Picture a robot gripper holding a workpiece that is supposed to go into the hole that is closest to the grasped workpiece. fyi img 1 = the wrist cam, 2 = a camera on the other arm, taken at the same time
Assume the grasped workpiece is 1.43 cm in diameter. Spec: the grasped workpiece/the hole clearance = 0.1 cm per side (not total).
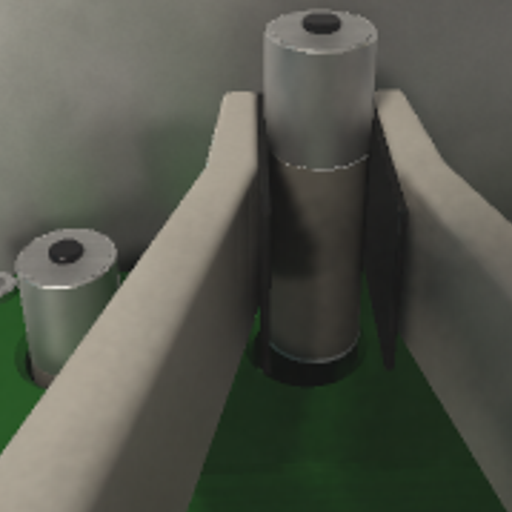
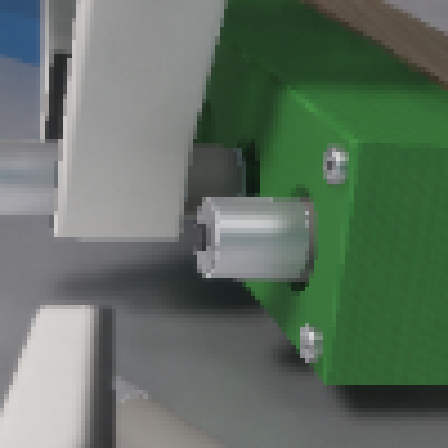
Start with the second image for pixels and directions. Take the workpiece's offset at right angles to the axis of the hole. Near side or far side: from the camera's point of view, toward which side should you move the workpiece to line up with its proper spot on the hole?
Near side

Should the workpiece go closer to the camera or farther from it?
Closer
